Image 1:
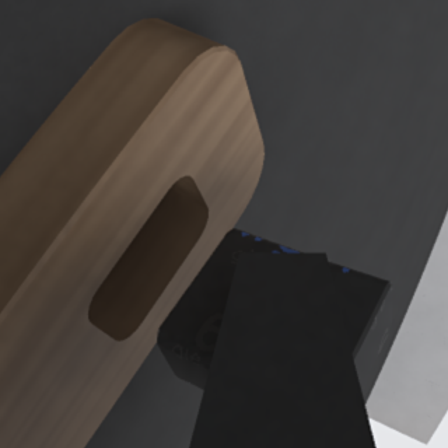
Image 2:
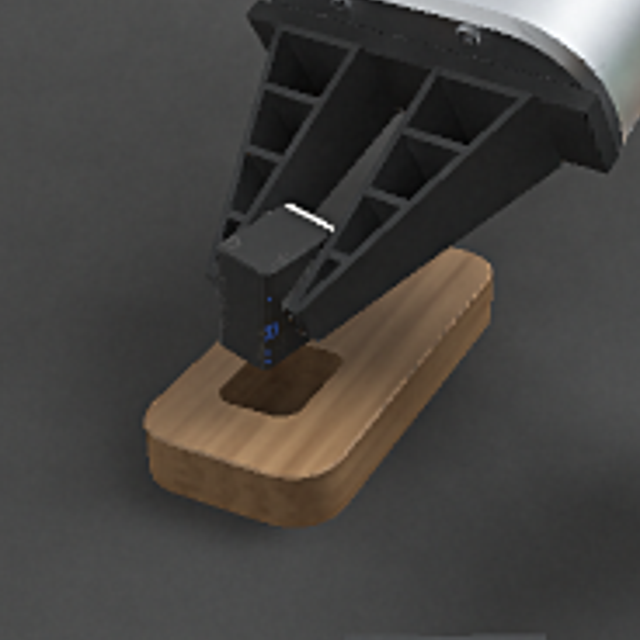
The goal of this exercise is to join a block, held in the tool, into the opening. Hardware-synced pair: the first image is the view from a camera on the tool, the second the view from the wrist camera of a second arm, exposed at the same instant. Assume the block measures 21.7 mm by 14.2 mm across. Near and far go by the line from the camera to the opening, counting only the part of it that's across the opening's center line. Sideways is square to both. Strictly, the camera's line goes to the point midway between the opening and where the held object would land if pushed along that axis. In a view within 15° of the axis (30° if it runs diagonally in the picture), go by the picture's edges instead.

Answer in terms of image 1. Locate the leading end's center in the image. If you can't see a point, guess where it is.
(204, 302)
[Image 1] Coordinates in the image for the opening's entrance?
(153, 262)
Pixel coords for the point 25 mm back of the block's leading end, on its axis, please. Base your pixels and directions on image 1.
(361, 365)
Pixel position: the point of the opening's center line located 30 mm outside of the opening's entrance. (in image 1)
(328, 359)
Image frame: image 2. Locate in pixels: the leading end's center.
(275, 334)
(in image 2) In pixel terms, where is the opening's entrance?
(281, 376)
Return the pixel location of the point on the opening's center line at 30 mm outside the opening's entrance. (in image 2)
(274, 253)
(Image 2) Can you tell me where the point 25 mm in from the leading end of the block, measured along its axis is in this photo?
(276, 237)
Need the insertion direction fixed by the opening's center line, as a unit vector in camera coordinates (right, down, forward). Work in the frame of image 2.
[-0.01, 0.87, 0.49]
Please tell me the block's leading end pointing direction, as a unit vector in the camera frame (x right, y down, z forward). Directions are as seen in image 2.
[-0.08, 0.80, 0.60]
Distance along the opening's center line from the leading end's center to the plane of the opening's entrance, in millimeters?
9.7 mm
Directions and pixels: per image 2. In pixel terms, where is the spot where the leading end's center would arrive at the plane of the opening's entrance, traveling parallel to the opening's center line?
(277, 372)
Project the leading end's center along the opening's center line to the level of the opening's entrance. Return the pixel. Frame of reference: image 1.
(152, 271)
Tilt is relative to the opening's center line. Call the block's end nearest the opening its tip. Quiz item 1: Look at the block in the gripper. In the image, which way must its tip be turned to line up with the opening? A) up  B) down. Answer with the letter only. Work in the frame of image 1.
A
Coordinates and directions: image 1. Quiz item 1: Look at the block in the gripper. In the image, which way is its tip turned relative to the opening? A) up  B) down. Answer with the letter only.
B
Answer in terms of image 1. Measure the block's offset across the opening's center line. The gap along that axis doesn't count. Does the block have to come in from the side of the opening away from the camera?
Yes
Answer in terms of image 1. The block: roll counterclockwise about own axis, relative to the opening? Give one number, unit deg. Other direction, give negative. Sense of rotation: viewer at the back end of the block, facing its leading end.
-13
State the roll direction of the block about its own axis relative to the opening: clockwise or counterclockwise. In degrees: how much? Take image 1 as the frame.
clockwise, 13°
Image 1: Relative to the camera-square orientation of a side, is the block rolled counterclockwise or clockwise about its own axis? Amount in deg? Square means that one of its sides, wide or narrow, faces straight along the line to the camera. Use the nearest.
clockwise, 23°
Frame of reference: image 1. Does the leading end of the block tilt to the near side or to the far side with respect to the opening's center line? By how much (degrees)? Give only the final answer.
far side, 6°
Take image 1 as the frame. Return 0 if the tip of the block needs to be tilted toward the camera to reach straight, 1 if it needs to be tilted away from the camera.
0
